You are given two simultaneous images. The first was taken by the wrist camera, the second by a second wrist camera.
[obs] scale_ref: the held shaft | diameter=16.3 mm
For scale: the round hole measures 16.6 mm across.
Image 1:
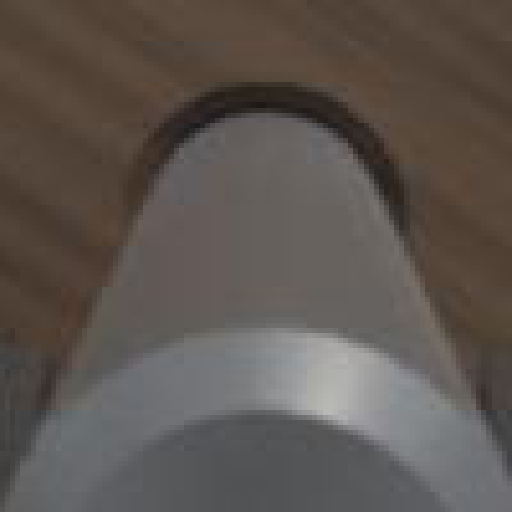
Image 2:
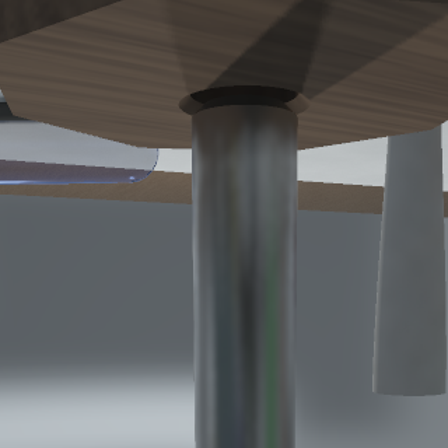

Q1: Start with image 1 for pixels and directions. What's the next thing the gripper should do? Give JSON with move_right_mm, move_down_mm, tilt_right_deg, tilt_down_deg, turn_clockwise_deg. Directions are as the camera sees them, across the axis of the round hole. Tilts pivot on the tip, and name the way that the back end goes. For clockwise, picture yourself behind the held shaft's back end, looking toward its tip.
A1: {"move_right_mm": 0.0, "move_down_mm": -0.1, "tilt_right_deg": 0, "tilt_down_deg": 0, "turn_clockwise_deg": 0}
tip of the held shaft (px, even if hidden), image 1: (264, 229)
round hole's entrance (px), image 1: (264, 227)
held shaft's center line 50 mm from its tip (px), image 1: (263, 390)
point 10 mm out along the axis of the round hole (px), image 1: (263, 249)
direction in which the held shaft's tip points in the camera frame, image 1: [-0.02, 0.08, 1.00]
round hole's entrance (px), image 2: (244, 105)
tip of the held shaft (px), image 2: (244, 106)
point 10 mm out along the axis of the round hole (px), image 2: (245, 173)
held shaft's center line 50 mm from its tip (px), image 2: (245, 430)
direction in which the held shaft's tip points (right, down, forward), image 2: [0.00, -0.99, -0.14]
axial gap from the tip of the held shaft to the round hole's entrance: 0.000 m
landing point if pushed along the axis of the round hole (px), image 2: (244, 105)
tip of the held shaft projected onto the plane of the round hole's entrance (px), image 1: (264, 229)
